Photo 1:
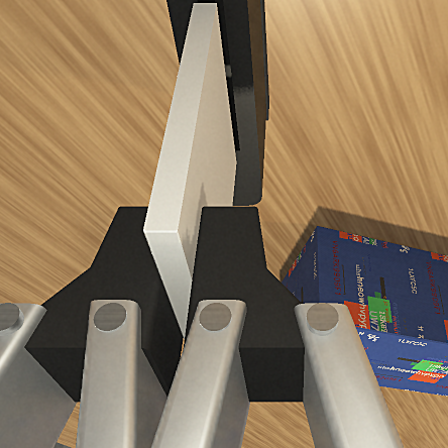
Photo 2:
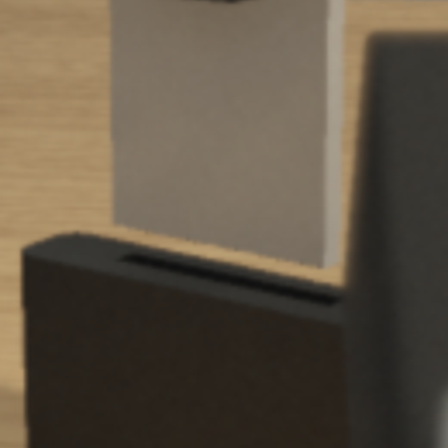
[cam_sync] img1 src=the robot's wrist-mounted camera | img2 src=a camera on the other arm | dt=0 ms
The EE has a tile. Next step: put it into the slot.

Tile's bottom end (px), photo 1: (218, 93)
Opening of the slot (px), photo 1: (221, 81)
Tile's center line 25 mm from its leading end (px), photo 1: (207, 168)
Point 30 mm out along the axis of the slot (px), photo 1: (209, 167)
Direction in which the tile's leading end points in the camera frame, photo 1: [0.00, -0.80, 0.60]
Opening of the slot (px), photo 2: (227, 278)
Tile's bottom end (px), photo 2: (222, 243)
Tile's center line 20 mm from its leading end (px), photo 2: (222, 132)
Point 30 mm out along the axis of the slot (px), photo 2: (227, 111)
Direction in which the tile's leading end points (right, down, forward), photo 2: [0.00, 0.97, 0.25]
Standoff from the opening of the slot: 6 mm
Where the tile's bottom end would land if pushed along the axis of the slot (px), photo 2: (222, 277)
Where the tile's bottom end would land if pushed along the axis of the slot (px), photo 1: (220, 78)

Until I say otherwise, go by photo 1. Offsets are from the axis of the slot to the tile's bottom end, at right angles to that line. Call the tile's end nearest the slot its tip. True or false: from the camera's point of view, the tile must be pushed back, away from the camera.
True

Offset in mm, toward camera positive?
1 mm

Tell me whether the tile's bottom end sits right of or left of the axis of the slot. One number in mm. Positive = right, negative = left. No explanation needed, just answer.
0

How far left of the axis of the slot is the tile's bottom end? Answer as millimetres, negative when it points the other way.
0

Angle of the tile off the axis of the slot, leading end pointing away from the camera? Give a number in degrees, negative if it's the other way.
0
